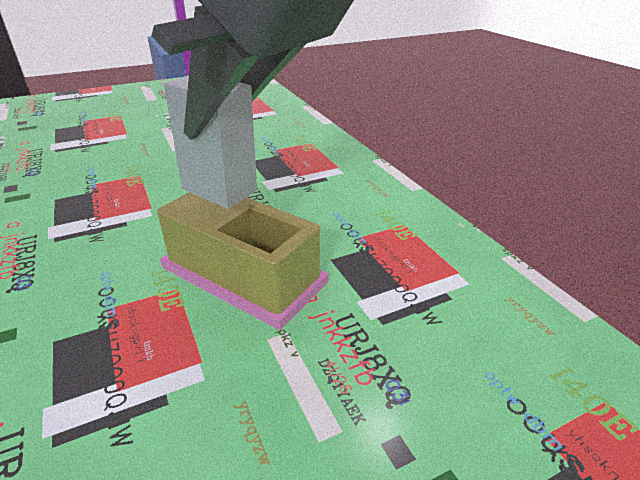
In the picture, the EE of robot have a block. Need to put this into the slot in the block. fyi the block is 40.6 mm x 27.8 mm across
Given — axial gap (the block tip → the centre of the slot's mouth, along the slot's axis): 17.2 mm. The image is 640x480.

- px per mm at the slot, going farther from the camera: 0.9
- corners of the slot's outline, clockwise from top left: (215, 227), (249, 205), (301, 226), (270, 251)
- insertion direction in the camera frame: [0.00, 0.81, 0.58]
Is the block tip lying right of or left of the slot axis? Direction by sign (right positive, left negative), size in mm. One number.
-22
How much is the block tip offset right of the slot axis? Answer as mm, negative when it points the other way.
-22
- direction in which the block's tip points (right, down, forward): [-0.03, 0.81, 0.59]
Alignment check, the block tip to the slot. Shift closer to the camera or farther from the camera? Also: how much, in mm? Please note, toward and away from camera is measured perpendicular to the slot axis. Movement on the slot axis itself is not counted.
22 mm closer
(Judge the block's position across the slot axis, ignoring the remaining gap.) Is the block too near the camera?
No
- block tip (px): (219, 190)
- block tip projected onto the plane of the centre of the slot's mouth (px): (222, 212)
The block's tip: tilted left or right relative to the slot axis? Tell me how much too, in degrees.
1 deg left
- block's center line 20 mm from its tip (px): (216, 162)
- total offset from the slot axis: 32 mm
